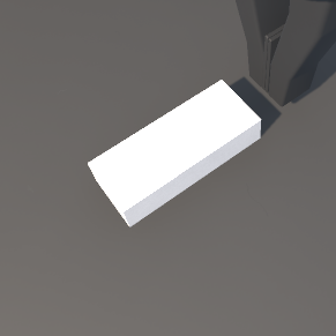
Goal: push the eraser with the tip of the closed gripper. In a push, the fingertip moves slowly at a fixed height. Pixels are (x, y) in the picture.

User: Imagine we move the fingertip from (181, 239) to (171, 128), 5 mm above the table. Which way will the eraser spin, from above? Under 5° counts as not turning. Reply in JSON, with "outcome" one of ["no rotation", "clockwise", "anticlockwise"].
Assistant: {"outcome": "clockwise"}
